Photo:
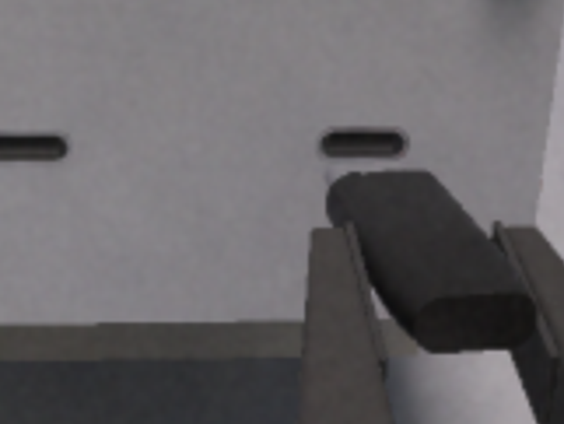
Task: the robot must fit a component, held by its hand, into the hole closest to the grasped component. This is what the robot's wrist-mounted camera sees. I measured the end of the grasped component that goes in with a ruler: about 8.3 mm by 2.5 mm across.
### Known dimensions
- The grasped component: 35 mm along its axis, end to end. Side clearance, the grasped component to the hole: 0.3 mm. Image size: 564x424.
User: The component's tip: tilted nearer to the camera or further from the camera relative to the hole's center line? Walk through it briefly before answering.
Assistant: Tip at (364, 173)
30 mm back along its center line: (455, 295)
If it were straight, that would be at (411, 338)
The difference has a component of 26.7 px nearer to the camera
At about 9.99 px/mm, that's 26.7 / 9.99 = 2.7 mm
Its tail end leans asin(2.7 / 30) = 5° that way, so its tip points further from the camera
So: further

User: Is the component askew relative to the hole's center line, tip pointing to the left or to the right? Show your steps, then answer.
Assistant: Tip at (364, 173)
30 mm back along its center line: (455, 295)
If it were straight, that would be at (411, 338)
The difference has a component of 54.0 px to the right
At about 12.22 px/mm, that's 54.0 / 12.22 = 4.4 mm
Its tail end leans asin(4.4 / 30) = 8° that way, so its tip points to the left
So: left

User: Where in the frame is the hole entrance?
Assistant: (361, 144)

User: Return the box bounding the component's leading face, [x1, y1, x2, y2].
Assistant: [324, 160, 403, 186]

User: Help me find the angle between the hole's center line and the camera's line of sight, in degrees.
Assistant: 27

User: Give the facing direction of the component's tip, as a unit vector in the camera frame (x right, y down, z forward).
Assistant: [-0.14, -0.39, 0.91]

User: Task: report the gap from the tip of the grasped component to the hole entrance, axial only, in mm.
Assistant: 6.2

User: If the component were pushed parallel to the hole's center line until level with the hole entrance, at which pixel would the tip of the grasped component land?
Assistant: (356, 146)
